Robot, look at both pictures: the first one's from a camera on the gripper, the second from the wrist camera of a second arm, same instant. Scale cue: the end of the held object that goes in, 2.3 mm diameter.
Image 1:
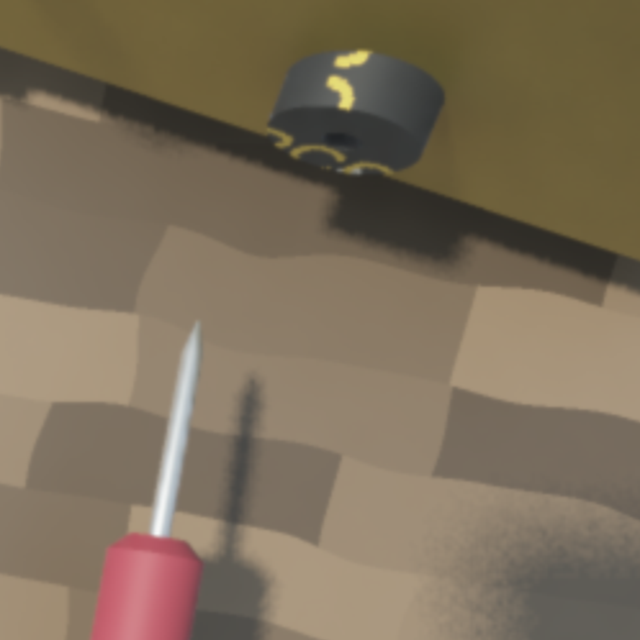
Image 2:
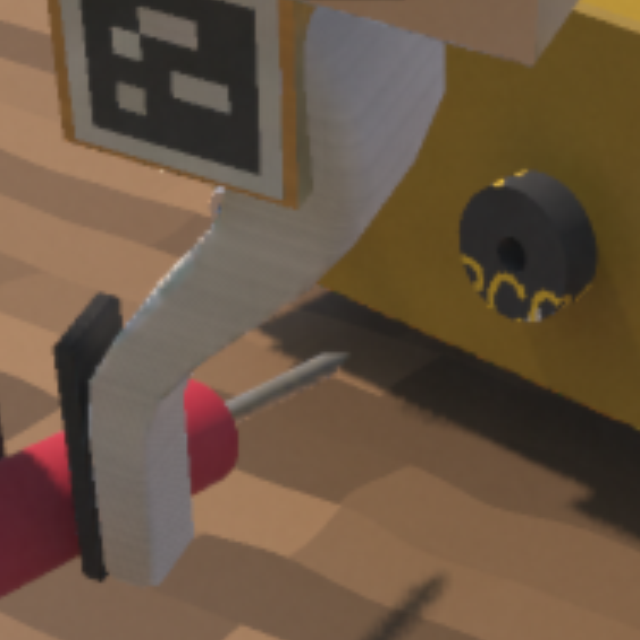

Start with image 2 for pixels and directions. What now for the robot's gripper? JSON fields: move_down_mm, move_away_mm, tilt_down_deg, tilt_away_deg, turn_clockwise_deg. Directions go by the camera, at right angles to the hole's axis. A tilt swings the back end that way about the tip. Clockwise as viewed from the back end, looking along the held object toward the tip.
{"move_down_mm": -1.8, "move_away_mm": -8.1, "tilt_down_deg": 0, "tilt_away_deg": 12, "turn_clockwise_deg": 0}
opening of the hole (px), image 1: (341, 141)
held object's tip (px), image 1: (198, 321)
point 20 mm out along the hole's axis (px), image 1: (261, 339)
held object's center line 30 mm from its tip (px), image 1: (148, 593)
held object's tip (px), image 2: (347, 355)
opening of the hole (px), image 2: (511, 254)
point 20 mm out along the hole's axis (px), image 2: (380, 318)
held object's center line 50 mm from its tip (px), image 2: (21, 517)
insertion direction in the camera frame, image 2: [0.65, -0.45, 0.61]
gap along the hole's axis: 19.0 mm
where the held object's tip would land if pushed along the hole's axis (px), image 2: (470, 294)
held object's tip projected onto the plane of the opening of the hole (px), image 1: (267, 145)
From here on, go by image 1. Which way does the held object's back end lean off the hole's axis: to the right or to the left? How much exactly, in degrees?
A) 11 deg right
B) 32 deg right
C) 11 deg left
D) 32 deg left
A
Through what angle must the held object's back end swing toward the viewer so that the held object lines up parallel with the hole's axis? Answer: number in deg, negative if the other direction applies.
-5
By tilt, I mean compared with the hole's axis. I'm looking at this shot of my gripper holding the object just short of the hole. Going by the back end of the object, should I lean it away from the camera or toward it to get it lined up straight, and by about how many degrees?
Away from the camera, 5°
